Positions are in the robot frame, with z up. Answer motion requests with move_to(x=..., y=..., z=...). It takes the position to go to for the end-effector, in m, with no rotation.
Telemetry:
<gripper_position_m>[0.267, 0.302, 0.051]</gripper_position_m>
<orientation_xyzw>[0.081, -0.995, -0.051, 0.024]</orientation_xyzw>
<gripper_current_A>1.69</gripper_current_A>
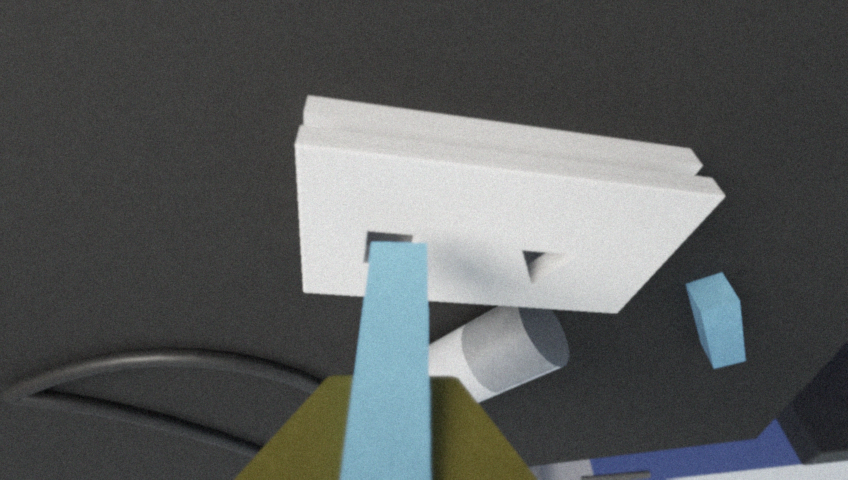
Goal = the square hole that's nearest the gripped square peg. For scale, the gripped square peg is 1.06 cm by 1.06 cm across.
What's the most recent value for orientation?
[0.081, -0.995, -0.051, 0.024]
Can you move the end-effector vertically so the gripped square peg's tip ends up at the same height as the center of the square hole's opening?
move_to(x=0.267, y=0.302, z=0.042)
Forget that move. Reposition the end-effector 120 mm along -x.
move_to(x=0.147, y=0.302, z=0.051)
